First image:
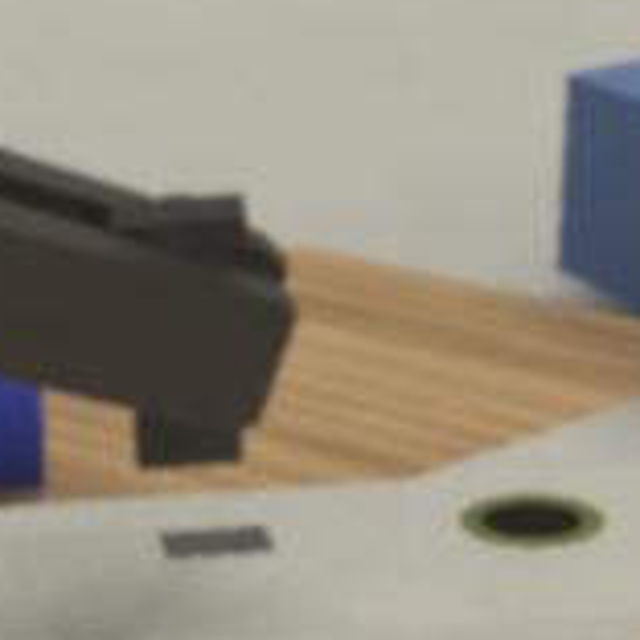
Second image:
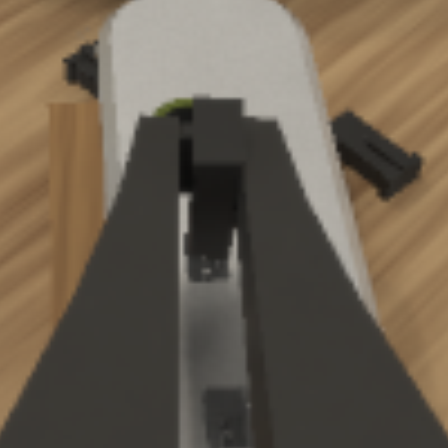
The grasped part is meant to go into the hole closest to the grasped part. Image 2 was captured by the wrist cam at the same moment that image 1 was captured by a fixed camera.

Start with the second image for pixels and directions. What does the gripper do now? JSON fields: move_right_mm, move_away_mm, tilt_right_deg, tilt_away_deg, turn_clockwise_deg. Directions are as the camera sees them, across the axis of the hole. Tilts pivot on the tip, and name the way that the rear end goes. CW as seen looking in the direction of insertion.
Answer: {"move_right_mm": -0.2, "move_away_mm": 1.8, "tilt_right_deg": -1, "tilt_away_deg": 3, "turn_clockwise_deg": -6}

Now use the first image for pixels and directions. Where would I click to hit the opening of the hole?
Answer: (216, 541)

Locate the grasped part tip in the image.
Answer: (188, 456)

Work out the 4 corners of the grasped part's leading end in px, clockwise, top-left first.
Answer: (134, 448), (240, 440), (244, 465), (136, 473)

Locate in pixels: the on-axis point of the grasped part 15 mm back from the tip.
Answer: (178, 236)

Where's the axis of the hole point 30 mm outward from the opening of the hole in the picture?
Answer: (219, 95)

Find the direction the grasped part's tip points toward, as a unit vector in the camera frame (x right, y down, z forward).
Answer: [0.11, 0.86, 0.51]

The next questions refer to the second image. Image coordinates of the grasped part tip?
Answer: (209, 234)

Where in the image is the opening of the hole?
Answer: (206, 255)

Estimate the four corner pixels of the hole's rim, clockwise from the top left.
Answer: (182, 232), (223, 229), (230, 279), (188, 282)

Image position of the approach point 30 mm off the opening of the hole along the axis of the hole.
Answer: (218, 54)

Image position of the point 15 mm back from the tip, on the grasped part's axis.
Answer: (217, 141)

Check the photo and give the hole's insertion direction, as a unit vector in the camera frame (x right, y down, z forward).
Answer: [-0.02, 0.64, 0.77]

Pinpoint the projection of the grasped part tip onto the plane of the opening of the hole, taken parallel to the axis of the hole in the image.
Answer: (206, 268)

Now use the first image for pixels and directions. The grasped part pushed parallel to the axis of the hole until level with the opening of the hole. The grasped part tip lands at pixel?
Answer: (188, 543)

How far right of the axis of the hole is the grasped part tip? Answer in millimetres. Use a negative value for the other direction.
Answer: -1.8
